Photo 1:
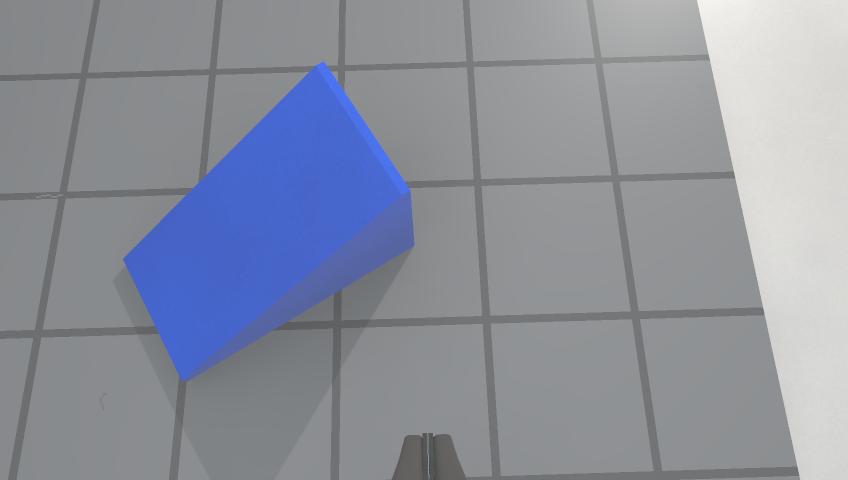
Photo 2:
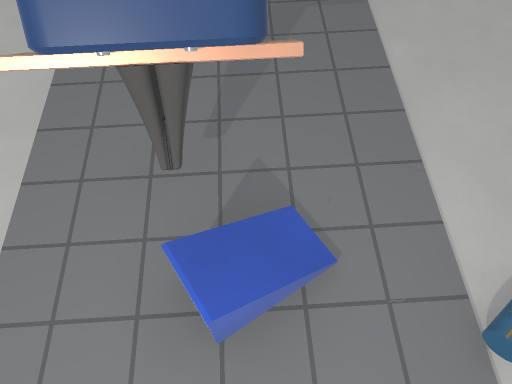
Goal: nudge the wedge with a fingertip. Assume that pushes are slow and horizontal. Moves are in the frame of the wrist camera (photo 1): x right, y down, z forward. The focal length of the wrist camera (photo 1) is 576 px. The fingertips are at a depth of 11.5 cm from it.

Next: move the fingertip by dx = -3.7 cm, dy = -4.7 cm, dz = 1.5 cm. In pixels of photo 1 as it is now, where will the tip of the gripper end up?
(264, 218)

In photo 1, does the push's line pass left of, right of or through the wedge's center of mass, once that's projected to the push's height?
Left of it

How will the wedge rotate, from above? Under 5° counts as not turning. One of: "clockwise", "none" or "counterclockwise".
clockwise

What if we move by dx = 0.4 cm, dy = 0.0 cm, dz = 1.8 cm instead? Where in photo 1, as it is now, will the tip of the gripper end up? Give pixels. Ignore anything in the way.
(447, 420)
